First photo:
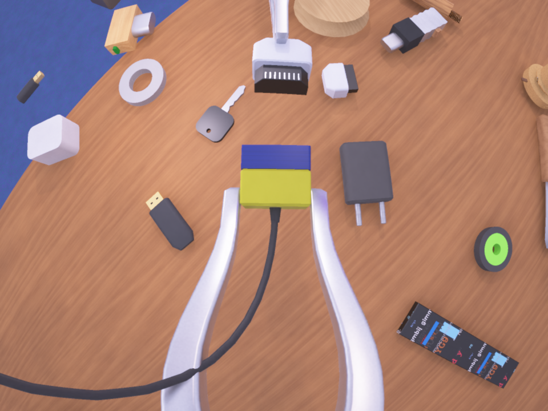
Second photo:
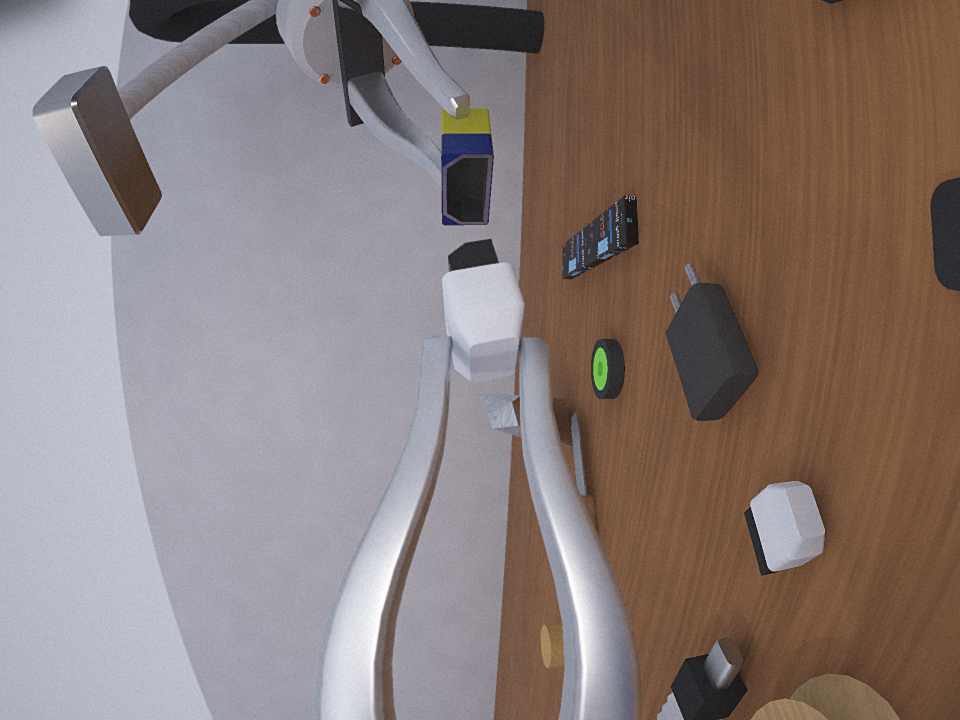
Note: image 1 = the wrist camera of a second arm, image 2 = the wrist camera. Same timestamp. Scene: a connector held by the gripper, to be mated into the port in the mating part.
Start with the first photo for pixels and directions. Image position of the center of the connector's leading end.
[281, 87]

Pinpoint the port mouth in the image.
[276, 149]

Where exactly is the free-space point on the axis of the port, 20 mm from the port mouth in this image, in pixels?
[276, 105]

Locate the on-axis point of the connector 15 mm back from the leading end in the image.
[281, 62]

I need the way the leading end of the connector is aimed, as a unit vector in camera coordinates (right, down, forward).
[-0.03, 0.96, -0.27]

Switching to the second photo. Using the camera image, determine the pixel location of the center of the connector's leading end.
[469, 273]

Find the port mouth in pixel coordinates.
[466, 191]

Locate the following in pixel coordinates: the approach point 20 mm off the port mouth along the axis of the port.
[468, 241]

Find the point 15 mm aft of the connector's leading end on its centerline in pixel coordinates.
[482, 321]

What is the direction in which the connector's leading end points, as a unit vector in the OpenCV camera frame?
[-0.22, -0.85, 0.49]

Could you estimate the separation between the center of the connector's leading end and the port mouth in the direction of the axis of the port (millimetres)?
29.1

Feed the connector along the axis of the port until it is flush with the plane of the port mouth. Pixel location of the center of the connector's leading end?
[465, 196]

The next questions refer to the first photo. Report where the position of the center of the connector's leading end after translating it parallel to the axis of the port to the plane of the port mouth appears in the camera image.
[280, 149]

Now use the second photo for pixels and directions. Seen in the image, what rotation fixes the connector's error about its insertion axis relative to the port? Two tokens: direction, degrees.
clockwise 2.4

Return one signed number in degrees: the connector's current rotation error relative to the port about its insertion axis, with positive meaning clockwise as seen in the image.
-2.4

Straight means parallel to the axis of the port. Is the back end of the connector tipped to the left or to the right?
right

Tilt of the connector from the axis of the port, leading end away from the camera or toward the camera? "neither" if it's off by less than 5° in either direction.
neither

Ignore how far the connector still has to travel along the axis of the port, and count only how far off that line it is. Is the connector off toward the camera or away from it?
away

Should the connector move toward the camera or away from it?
toward

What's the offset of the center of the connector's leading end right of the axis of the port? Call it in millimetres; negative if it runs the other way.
-0.2
